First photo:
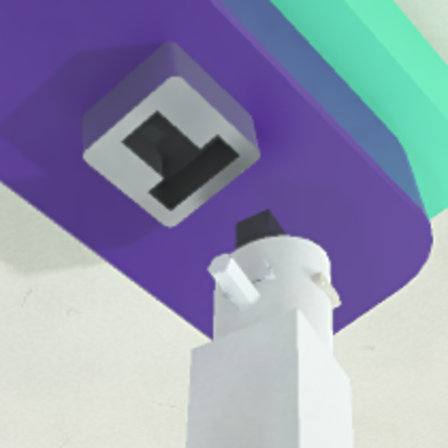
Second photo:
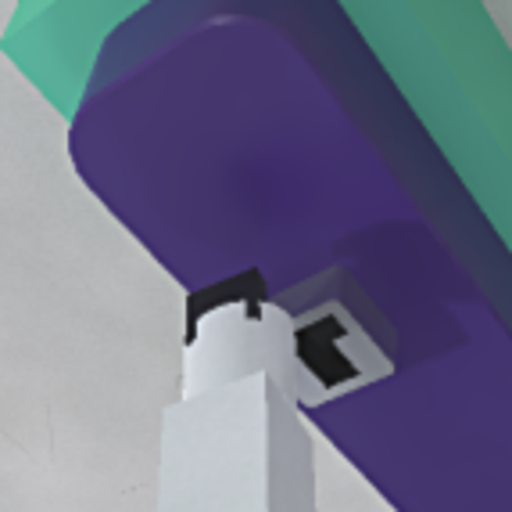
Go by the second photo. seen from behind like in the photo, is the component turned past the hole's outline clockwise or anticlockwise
clockwise
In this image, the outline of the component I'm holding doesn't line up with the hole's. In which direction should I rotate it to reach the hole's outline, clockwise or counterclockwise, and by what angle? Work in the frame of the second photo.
Counterclockwise, 11°.
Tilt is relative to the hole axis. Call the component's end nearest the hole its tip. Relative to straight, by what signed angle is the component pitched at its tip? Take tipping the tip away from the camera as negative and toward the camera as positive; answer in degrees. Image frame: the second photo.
-2°
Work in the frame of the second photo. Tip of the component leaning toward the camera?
No
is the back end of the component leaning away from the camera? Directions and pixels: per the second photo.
no
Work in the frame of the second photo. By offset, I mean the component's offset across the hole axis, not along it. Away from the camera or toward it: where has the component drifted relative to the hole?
Toward it
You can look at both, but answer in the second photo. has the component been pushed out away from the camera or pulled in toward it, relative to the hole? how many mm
pulled in toward the camera, 9.2 mm
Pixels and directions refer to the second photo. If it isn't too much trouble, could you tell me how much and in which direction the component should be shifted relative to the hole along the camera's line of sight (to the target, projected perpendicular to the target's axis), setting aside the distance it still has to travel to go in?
9.2 mm away from the camera
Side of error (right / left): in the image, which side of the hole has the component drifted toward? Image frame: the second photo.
Left
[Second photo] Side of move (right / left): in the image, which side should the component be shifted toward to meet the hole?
Right
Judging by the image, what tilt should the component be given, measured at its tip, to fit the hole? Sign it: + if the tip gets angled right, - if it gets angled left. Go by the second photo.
8°
